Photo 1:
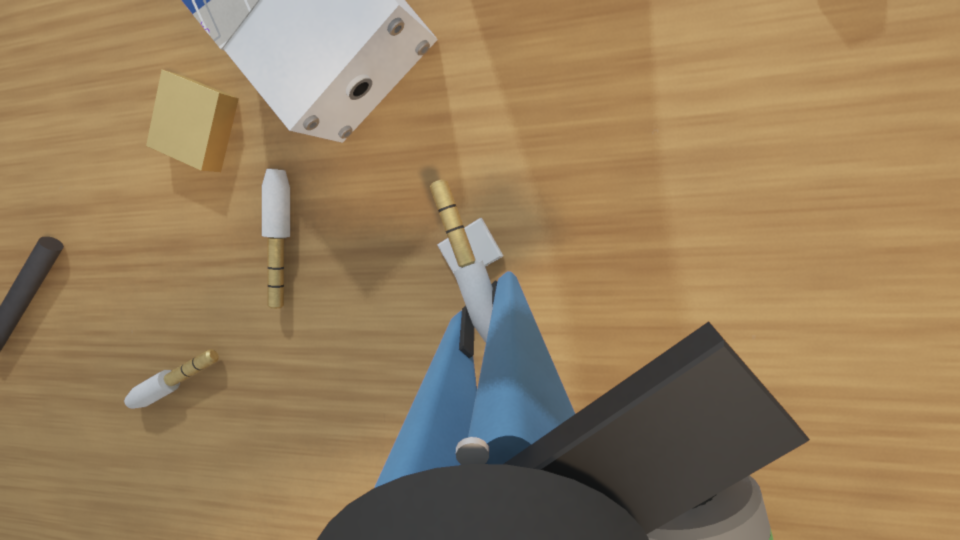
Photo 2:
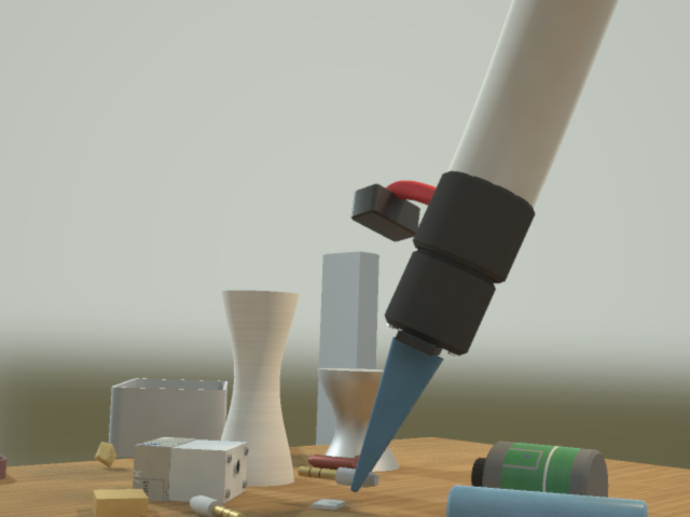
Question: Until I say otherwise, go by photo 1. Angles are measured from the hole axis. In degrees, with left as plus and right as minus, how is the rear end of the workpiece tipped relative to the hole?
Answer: +20°
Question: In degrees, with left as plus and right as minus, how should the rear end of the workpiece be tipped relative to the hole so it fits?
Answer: -20°
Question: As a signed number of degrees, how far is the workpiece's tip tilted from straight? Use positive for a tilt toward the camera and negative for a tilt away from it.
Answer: +5°
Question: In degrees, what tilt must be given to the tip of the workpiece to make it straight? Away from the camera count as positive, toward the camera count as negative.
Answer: +5°
